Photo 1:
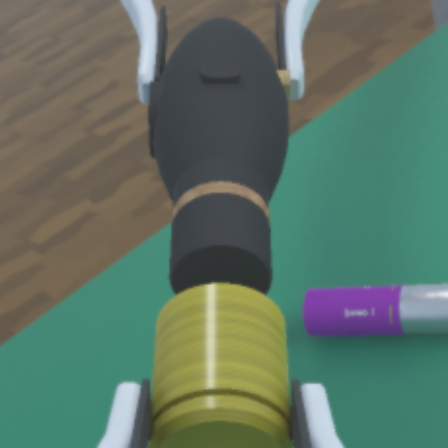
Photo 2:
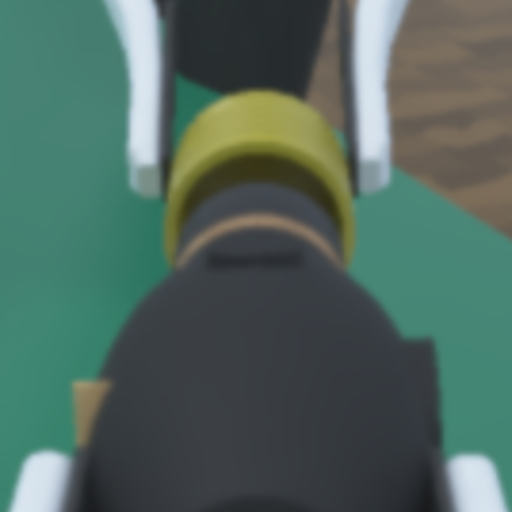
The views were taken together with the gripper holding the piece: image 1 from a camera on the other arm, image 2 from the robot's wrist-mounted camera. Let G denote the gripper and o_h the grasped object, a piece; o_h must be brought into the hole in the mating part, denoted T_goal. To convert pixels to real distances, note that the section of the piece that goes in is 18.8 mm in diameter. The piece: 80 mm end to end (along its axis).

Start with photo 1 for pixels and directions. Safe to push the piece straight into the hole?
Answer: Yes. It's lined up and straight, so slide it straight in.
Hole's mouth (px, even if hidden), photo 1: (220, 329)
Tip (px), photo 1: (220, 281)
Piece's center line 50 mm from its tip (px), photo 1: (220, 120)
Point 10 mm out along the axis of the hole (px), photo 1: (220, 288)
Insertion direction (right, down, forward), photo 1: [-0.01, 0.69, -0.72]
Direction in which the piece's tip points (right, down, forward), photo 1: [-0.01, 0.69, -0.72]
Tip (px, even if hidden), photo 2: (259, 263)
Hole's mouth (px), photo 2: (259, 234)
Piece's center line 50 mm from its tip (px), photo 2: (258, 437)
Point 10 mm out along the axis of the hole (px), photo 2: (259, 260)
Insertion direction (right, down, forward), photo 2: [0.02, -0.29, 0.96]
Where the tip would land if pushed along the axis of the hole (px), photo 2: (259, 233)
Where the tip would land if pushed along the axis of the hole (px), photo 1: (220, 329)
